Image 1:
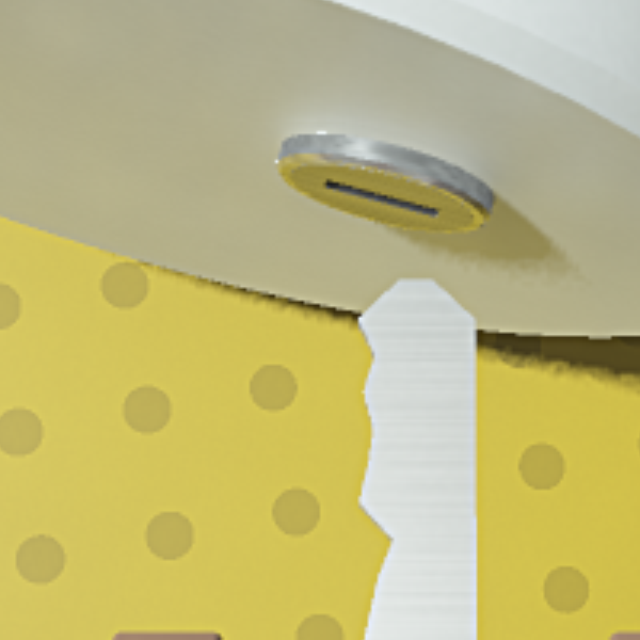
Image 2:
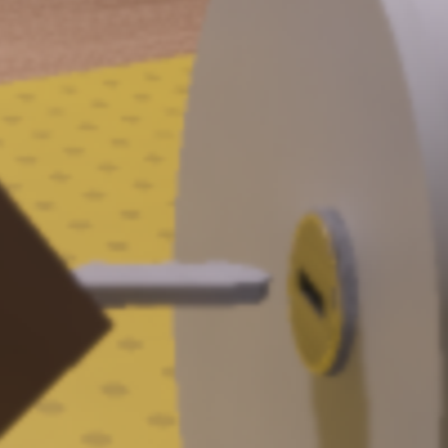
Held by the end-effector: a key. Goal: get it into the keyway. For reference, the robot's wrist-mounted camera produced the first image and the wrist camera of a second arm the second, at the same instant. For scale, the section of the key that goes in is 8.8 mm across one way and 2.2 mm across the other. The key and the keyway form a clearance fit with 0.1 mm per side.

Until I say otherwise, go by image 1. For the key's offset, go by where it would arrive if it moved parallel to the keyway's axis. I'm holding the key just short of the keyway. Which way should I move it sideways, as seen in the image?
Left.
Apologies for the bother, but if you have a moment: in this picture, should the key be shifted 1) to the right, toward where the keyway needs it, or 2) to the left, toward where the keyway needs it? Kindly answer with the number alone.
2
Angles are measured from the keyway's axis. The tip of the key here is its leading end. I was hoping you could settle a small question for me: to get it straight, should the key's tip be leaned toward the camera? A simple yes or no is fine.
Yes
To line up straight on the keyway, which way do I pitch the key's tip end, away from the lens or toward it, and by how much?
Toward the lens, 6°
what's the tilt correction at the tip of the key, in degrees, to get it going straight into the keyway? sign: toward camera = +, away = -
+6°
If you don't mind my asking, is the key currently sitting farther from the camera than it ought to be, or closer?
closer
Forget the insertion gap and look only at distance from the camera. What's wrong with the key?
Too close to the camera.
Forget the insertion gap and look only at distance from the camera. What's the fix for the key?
Move it away from the camera.
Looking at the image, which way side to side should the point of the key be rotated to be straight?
Right
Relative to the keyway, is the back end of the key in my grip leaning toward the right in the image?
Yes
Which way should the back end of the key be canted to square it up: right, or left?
It should be canted left.
